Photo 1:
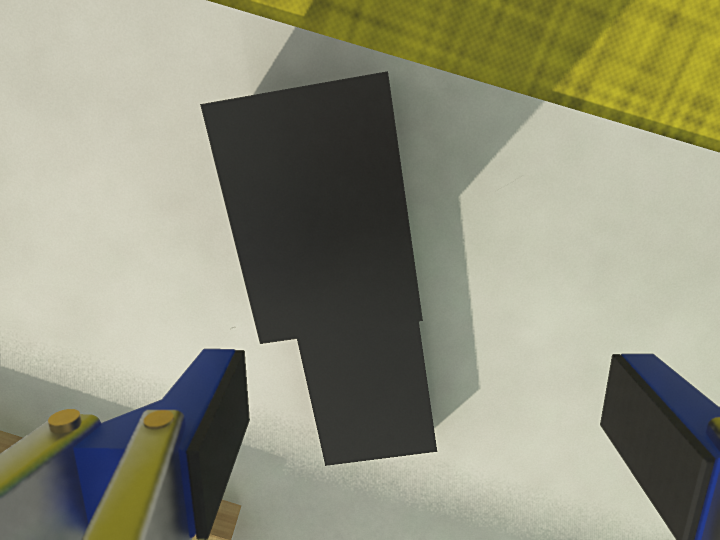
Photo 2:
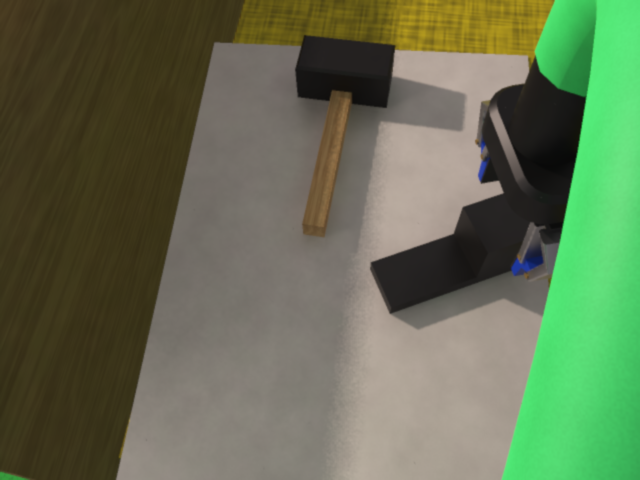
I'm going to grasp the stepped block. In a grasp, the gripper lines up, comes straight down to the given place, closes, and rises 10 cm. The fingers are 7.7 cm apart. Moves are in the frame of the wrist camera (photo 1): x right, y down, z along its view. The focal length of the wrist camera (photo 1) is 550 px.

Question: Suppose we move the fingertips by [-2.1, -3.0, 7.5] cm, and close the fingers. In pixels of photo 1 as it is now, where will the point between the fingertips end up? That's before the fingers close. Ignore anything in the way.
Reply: [341, 257]

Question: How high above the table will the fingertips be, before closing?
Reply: 3.5 cm

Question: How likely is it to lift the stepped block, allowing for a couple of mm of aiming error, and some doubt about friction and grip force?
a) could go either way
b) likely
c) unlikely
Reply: b

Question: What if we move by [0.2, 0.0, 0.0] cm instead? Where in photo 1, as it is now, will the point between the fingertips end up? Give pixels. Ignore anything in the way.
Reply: [433, 387]

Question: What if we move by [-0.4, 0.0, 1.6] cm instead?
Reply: [399, 373]

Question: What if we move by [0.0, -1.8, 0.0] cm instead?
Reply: [425, 305]

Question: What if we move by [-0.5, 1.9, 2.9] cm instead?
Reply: [395, 434]
